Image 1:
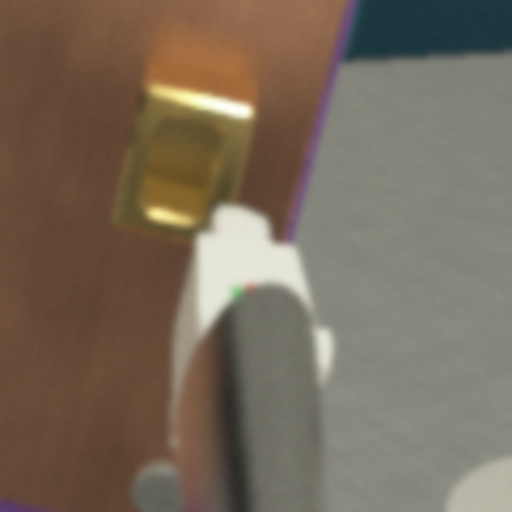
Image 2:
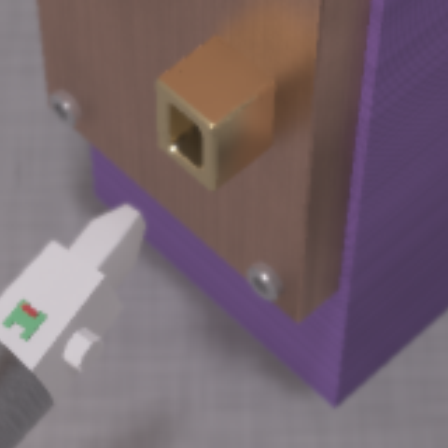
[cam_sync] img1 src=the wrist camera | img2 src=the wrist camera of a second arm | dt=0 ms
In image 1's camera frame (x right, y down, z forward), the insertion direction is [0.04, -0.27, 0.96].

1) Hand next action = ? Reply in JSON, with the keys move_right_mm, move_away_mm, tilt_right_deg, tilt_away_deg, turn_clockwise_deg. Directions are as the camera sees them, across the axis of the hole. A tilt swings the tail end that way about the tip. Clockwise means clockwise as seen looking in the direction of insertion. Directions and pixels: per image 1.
{"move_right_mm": -4.2, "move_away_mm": -0.4, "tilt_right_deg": -6, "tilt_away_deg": -14, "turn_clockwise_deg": 2}
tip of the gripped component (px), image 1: (228, 225)
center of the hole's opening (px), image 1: (183, 170)
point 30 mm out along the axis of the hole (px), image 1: (165, 300)
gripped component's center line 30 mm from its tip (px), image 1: (252, 471)
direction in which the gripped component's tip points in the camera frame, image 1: [-0.04, -0.50, 0.87]
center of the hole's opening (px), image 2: (184, 137)
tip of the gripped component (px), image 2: (136, 215)
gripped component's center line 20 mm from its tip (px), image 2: (26, 351)
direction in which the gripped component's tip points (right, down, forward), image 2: [0.61, -0.76, 0.22]
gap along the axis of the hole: 0.0115 m
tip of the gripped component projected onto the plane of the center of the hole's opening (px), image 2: (209, 158)
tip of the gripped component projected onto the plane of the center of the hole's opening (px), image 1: (231, 180)

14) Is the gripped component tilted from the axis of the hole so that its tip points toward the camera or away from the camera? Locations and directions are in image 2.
toward
